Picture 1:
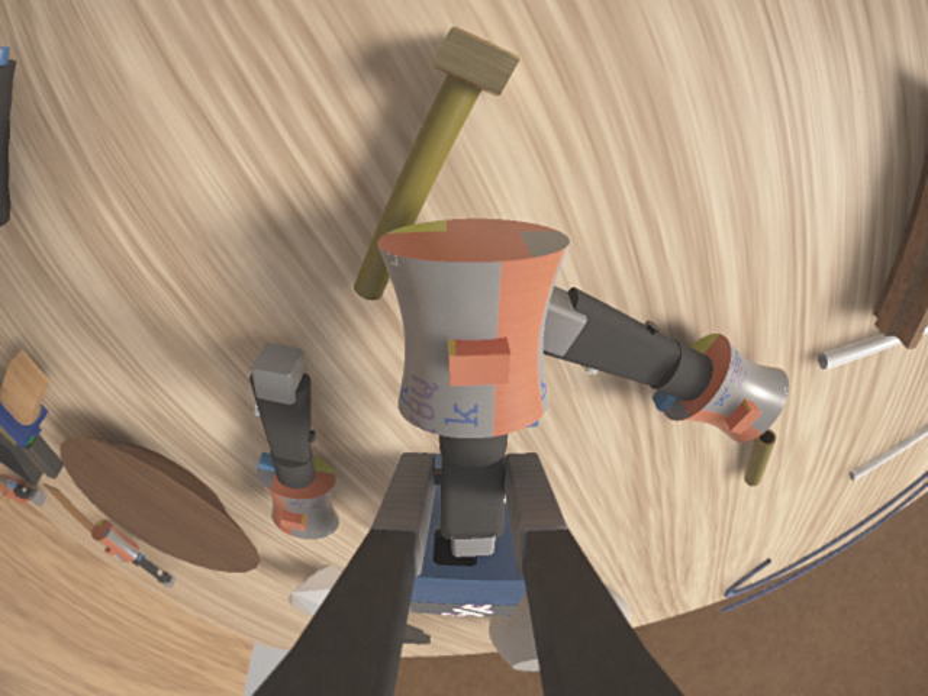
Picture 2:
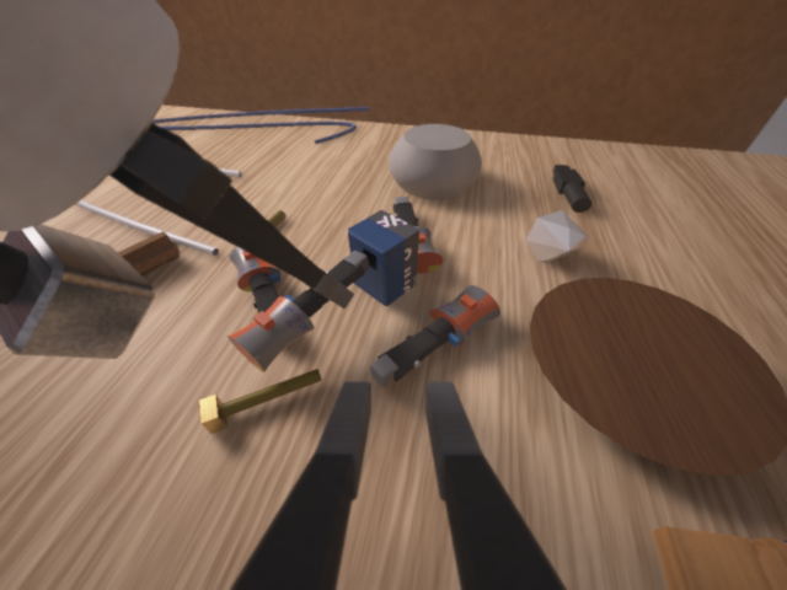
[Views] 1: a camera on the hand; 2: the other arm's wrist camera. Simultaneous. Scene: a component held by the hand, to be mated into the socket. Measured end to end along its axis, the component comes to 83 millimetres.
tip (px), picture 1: [472, 539]
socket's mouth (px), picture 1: [455, 546]
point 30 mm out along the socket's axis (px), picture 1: [463, 489]
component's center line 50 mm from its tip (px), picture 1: [473, 406]
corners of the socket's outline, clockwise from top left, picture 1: [435, 527], [476, 529], [476, 565], [433, 563]
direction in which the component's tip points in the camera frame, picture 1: [0.01, 0.83, 0.56]
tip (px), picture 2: [362, 259]
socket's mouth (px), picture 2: [369, 259]
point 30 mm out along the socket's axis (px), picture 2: [330, 284]
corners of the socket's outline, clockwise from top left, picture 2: [362, 247], [376, 256], [377, 271], [363, 262]
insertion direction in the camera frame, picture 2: [0.69, -0.52, 0.50]
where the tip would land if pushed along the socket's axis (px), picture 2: [365, 258]
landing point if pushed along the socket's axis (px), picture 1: [471, 542]

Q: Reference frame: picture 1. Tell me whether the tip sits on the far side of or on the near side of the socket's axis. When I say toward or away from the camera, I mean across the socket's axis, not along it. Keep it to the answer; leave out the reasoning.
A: far side

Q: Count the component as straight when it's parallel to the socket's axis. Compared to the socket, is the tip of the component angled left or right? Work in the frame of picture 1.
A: Right.

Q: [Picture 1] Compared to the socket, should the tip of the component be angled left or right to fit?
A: Left.

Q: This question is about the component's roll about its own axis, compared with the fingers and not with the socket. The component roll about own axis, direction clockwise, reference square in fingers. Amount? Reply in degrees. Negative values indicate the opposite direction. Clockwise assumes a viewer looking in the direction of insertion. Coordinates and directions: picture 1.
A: -3

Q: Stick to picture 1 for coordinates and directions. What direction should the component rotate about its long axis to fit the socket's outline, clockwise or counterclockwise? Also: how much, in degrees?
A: clockwise, 3 deg

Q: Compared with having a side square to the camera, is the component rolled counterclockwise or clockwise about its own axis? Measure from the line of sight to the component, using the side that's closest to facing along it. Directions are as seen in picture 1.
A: counterclockwise

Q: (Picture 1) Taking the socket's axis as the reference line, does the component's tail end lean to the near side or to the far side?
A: far side

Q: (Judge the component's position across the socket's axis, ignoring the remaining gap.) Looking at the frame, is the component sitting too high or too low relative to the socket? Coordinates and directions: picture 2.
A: Too high
